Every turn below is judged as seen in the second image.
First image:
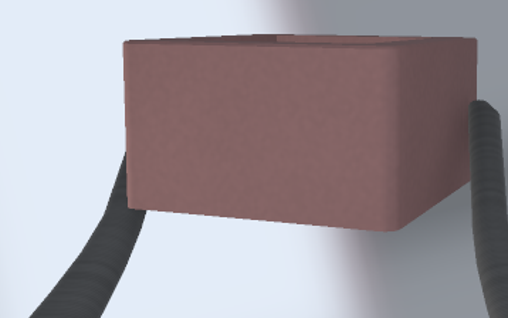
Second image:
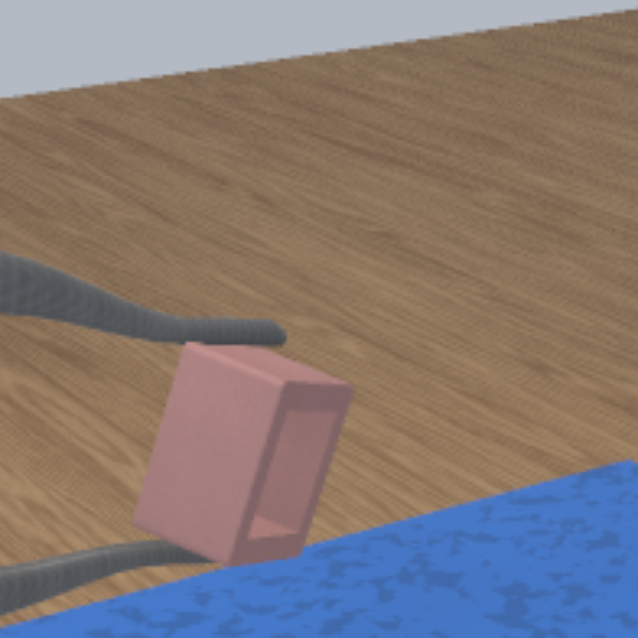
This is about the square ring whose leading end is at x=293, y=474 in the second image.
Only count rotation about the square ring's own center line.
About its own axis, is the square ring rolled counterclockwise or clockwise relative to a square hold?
clockwise
